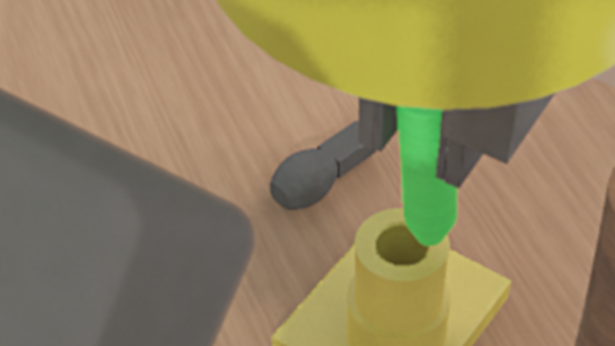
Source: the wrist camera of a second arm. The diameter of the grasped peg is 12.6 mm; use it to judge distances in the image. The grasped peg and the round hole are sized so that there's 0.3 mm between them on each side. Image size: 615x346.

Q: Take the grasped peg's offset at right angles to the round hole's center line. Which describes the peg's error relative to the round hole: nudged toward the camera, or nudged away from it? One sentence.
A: It's nudged toward the camera.

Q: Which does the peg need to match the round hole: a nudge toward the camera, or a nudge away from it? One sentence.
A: It needs a nudge away from the camera.

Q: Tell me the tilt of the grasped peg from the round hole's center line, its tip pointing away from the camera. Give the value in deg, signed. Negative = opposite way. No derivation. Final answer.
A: +4

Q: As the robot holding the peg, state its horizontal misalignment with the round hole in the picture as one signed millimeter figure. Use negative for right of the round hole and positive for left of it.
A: -6.7 mm

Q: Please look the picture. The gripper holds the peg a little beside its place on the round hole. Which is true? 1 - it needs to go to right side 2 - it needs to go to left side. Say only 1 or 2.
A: 2

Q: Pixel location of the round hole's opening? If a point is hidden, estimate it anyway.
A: (402, 243)

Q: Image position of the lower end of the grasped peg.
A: (430, 234)

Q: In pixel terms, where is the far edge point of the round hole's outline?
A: (404, 223)

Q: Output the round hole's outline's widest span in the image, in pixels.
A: 54 px

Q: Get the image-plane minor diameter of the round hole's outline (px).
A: 41 px

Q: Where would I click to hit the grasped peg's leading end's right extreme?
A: (445, 234)

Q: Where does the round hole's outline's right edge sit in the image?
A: (428, 245)

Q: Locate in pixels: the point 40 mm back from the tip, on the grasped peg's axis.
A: (428, 118)

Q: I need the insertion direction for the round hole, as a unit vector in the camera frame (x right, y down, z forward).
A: [-0.03, 0.55, 0.83]

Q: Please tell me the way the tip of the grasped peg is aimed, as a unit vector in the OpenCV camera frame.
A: [0.05, 0.49, 0.87]

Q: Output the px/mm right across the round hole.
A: 4.1

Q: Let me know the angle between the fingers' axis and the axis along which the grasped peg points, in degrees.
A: 4°

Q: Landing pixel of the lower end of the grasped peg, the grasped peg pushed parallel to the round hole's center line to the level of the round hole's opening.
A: (429, 250)

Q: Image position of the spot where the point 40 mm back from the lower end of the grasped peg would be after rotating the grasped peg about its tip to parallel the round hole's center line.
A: (443, 108)

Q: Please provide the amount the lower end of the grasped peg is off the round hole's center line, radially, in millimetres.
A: 6.9 mm
